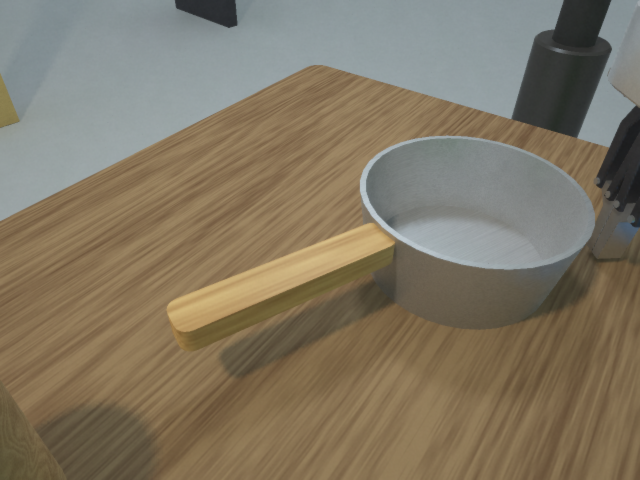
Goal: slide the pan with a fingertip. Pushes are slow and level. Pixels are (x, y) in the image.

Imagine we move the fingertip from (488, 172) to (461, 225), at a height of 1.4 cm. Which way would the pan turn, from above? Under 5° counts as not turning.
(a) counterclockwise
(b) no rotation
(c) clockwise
b
